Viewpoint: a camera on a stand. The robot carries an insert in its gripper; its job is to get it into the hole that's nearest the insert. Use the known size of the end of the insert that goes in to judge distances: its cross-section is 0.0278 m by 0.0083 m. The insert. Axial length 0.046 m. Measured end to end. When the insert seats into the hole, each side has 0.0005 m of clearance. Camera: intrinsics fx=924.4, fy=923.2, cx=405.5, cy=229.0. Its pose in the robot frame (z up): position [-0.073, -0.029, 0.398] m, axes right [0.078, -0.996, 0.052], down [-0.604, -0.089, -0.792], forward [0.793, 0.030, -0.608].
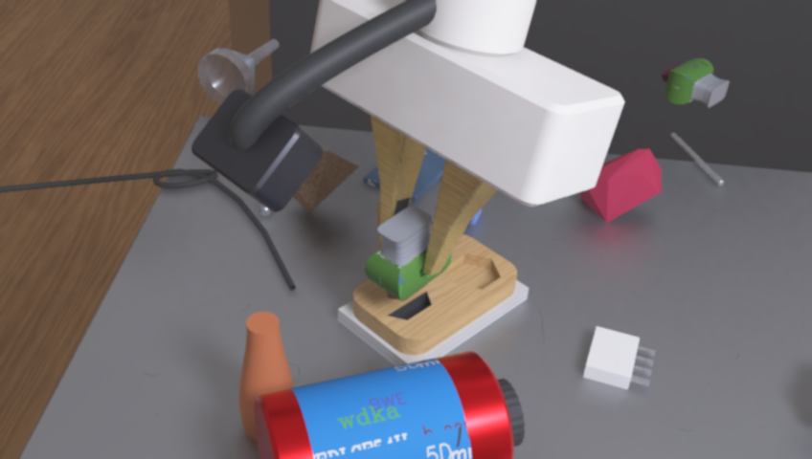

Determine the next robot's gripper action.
Swing the insert's back end 7° right and 3° away from the camera, pivoting on its tip. Move the insert 2 mm right and 2 mm towards the camera. Then push it straight in.
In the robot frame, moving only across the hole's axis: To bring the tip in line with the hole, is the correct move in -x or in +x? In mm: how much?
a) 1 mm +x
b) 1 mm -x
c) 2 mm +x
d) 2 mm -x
d
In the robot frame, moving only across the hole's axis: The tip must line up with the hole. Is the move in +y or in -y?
-y
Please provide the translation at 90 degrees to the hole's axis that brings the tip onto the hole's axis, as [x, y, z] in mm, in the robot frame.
[-1.6, -1.9, 0.0]
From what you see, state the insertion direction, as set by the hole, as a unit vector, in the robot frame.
[0.00, 0.00, -1.00]
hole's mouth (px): x=413, y=307
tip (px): x=411, y=289
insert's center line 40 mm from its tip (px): x=405, y=233
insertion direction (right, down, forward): [-0.05, 0.79, 0.61]
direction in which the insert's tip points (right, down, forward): [0.07, 0.76, 0.64]
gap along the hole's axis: 12 mm
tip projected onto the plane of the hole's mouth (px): x=410, y=305
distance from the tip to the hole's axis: 2 mm
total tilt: 8°
